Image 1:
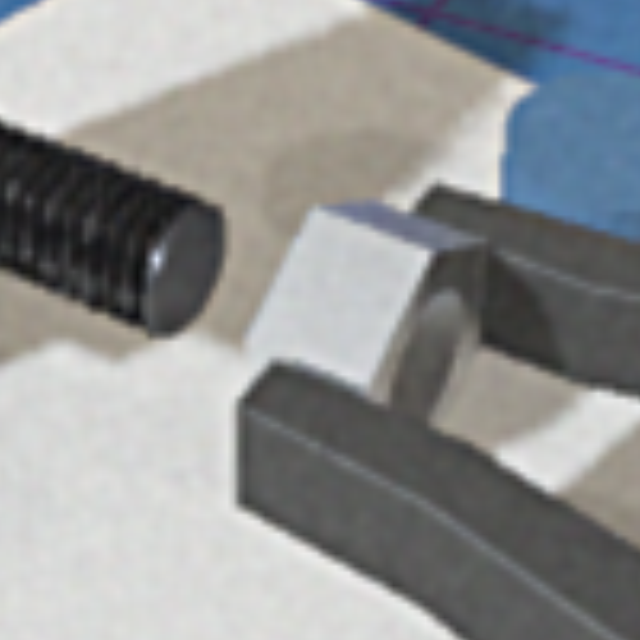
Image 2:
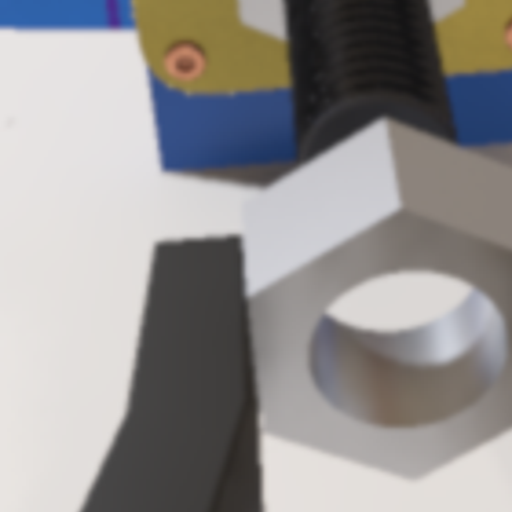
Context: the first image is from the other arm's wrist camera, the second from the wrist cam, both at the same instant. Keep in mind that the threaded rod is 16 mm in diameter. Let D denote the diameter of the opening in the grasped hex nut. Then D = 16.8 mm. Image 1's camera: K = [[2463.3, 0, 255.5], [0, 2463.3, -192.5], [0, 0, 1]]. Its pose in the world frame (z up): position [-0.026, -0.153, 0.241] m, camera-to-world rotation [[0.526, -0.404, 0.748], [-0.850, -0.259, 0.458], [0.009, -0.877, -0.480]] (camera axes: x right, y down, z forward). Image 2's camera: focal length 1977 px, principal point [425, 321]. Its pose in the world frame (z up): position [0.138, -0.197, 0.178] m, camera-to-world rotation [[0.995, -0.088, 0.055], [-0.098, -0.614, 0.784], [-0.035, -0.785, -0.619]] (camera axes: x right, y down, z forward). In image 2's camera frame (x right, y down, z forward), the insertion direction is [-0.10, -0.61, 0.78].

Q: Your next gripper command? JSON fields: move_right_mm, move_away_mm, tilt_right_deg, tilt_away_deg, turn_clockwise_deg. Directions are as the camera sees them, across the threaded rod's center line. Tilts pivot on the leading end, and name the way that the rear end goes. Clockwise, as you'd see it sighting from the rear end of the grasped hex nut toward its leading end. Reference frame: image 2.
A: {"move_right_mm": 0.1, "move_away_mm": -0.1, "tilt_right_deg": -1, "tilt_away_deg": 0, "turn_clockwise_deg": 0}
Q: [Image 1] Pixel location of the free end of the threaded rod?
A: [192, 272]
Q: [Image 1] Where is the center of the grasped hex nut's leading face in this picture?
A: [307, 321]
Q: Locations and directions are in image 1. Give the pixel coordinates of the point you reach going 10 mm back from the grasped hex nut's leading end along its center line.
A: [393, 356]
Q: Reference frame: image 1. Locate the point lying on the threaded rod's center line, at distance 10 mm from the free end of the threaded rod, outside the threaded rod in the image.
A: [272, 305]
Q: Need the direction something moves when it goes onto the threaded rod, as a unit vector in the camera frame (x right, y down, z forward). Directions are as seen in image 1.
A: [-0.85, -0.26, 0.46]
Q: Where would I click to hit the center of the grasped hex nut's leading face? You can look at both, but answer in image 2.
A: [392, 256]
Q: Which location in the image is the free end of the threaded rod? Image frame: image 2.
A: [380, 167]
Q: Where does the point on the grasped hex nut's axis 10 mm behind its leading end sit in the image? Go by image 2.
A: [403, 326]
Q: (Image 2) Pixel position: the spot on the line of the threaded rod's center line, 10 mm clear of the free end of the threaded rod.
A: [389, 228]
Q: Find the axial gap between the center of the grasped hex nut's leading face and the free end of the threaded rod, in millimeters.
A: 14.2
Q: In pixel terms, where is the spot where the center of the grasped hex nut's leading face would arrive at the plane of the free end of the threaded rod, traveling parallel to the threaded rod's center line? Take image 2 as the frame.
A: [379, 168]
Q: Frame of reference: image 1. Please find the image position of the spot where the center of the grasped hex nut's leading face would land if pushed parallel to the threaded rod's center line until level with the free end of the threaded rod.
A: [191, 273]
